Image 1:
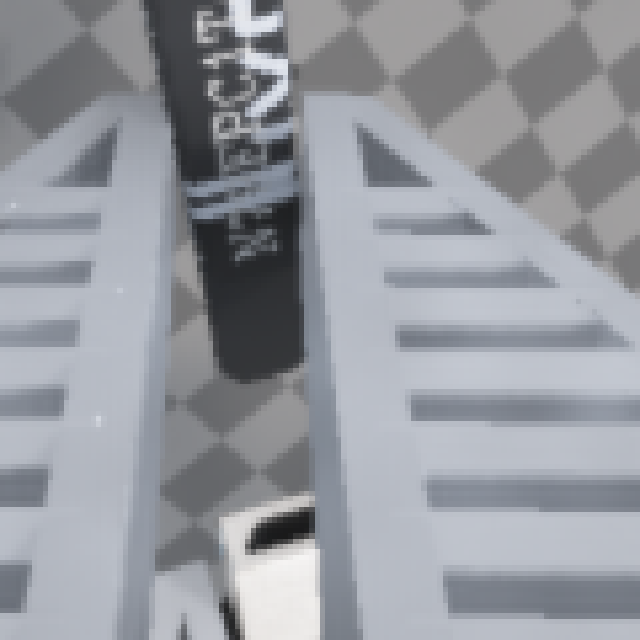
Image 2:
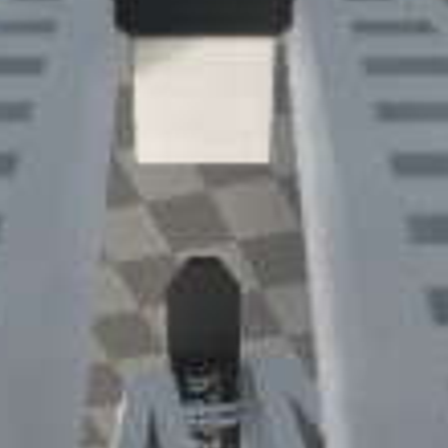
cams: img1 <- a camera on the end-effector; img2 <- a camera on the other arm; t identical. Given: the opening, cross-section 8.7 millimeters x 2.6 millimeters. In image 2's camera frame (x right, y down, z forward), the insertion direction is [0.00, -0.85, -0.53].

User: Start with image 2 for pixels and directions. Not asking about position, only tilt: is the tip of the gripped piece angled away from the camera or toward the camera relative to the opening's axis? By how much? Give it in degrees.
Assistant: 0°
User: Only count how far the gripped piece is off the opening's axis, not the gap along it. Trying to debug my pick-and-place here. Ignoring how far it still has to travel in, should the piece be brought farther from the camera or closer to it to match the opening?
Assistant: Closer
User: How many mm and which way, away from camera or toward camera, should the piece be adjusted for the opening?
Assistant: 2.7 mm toward the camera.
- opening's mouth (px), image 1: [292, 526]
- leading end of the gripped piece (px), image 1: [267, 372]
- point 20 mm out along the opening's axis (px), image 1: [274, 384]
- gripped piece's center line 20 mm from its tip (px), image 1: [241, 197]
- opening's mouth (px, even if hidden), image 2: [203, 143]
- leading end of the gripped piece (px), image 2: [202, 260]
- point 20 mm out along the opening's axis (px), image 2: [203, 292]
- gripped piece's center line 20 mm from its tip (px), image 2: [204, 385]
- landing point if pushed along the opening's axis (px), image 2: [202, 126]
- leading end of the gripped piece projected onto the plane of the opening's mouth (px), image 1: [284, 500]
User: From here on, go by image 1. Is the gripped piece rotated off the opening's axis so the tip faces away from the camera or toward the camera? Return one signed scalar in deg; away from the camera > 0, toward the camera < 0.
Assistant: 0
